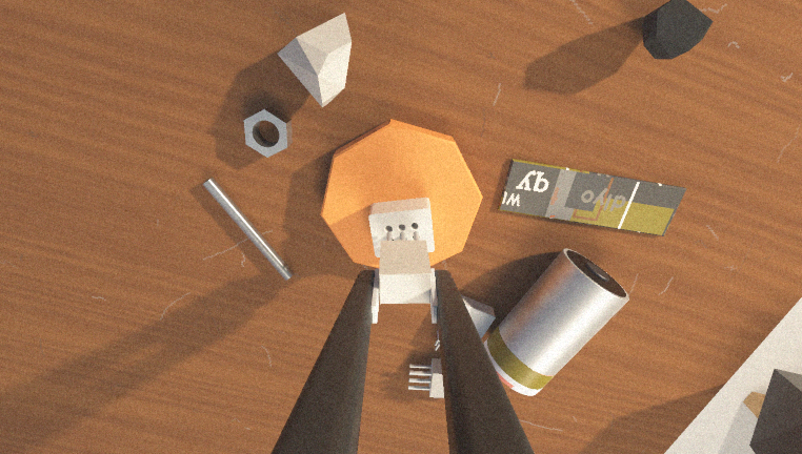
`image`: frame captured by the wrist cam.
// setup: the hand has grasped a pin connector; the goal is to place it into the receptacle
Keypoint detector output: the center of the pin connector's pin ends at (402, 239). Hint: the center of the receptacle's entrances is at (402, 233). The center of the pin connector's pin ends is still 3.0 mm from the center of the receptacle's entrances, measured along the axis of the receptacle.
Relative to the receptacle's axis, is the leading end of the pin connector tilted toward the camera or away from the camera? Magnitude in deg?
1 degree toward
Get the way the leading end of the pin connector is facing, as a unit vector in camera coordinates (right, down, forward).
[-0.03, -0.46, 0.89]
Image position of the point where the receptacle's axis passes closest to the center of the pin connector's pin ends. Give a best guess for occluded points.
(402, 237)
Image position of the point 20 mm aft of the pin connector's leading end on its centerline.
(404, 266)
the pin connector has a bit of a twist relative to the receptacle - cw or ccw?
cw
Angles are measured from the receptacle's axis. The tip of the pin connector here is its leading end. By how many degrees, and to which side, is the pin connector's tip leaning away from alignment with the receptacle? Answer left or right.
2 degrees, left
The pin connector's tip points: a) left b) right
a
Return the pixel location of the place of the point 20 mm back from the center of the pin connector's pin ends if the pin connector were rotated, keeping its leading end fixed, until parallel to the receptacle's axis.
(402, 265)
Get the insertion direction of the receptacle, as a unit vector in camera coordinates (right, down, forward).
[0.00, -0.45, 0.90]
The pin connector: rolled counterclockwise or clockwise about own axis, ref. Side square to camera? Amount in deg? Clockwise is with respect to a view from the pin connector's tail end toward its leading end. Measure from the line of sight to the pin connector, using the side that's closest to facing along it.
2 degrees clockwise
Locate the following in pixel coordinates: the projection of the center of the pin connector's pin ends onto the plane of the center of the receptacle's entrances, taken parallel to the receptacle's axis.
(402, 236)
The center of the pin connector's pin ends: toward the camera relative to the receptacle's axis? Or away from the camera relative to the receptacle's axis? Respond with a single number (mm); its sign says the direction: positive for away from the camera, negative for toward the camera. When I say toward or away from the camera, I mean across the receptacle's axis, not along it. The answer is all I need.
1.1
